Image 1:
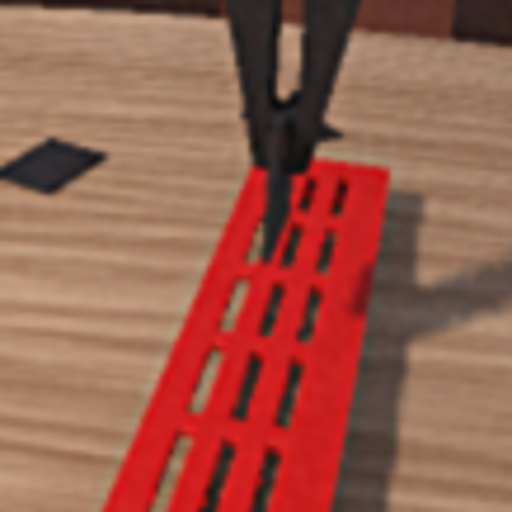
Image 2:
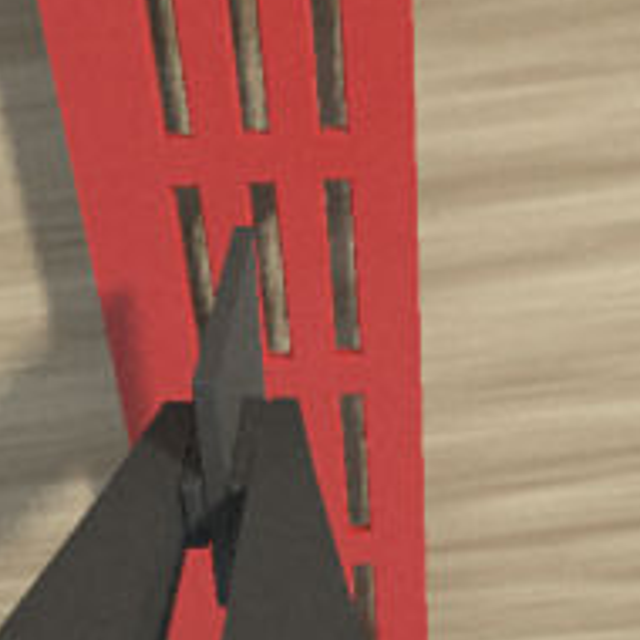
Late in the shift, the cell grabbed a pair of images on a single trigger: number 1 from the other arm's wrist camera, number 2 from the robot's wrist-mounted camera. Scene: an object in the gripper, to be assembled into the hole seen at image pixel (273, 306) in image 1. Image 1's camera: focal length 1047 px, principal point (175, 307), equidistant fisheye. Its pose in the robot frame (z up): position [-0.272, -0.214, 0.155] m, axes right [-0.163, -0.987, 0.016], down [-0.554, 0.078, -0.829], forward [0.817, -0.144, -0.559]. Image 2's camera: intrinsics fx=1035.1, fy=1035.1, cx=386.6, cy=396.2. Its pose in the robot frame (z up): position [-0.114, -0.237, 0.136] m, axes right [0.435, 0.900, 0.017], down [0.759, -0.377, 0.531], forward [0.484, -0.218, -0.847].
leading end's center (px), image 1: (276, 238)
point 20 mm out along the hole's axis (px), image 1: (279, 234)
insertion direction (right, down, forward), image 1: [-0.02, 0.83, 0.56]
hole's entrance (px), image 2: (269, 277)
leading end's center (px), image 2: (251, 326)
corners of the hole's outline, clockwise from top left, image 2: (246, 185), (273, 184), (290, 360), (266, 361)
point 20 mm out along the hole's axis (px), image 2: (255, 352)
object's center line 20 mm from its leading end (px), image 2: (232, 426)
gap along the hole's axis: 21 mm
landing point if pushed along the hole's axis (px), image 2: (267, 248)
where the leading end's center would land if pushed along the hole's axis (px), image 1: (270, 315)
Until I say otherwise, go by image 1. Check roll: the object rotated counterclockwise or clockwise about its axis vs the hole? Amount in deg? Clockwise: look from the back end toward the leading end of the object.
2° clockwise
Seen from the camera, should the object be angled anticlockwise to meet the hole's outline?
Yes
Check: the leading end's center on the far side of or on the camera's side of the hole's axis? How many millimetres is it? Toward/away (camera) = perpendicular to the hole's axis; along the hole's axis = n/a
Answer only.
4 mm to the camera's side
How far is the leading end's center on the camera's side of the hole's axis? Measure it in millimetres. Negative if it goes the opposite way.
4
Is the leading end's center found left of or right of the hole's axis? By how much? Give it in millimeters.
1 mm left
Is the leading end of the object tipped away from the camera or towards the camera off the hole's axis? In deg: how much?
0°
